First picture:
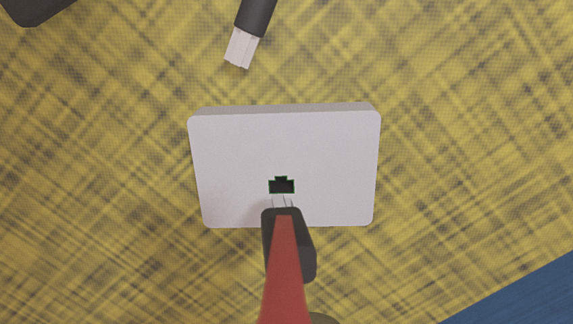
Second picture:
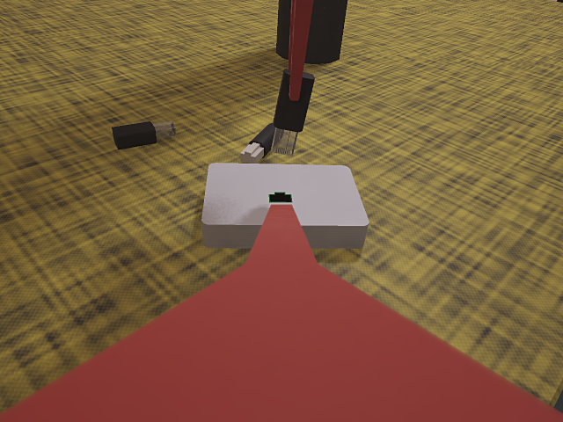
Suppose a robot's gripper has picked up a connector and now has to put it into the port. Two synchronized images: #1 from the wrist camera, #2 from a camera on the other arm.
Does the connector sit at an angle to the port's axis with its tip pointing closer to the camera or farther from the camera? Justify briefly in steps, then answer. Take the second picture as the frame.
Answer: Tip at [281, 152]
20 mm back along its center line: [289, 117]
If it were straight, that would be at [284, 118]
The difference has a component of 2.1 px farther from the camera
At about 0.81 px/mm, that's 2.1 / 0.81 = 2.6 mm
Its back end leans asin(2.6 / 20) = 7° that way, so its tip points closer to the camera
So: closer
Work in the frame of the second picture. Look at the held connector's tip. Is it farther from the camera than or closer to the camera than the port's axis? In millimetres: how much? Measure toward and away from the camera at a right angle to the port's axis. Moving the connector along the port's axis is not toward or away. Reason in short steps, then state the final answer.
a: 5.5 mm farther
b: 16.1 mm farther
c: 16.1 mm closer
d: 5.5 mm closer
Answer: The second picture: tip at [281, 152], port at [280, 198]
The first picture: tip at [277, 205], port at [281, 186]
Let g be the gap along the axis, d the offset away from the second picture's camera, and s the offset to the right in the second picture
s ≈ -1.1 mm
In the second picture it looks 25.2 mm out along the axis: 0.82 g + 0.57 d = 25.2
In the first picture it looks 8.1 mm out along the axis: 0.48 g - 0.88 d = 8.1
Solving: g = 26.9 mm, d = 5.5 mm
So: a
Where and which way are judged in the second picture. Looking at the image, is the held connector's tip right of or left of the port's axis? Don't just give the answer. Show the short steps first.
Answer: Tip at [281, 152], port at [280, 198]
Gap along the axis ≈ 26.8 mm
Pushed straight in, it lands at [278, 192]
Its miss has a component of 2.0 px left
Scale that way ≈ 1.73 px/mm
Offset = 2.0 / 1.73 = 1.2 mm
So: left
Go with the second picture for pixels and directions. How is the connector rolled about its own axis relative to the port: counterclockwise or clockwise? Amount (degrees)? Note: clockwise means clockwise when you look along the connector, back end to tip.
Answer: 2° clockwise
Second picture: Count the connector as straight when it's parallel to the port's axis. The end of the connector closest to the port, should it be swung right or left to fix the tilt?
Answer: It should be swung right.
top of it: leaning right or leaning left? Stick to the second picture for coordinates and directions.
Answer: right
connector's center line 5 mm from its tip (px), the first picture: [278, 210]
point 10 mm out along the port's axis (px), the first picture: [280, 196]
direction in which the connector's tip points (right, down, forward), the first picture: [-0.12, -0.29, 0.95]
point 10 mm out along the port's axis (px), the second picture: [281, 183]
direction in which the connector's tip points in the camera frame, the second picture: [-0.20, 0.85, 0.48]
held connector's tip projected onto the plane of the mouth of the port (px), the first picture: [279, 176]
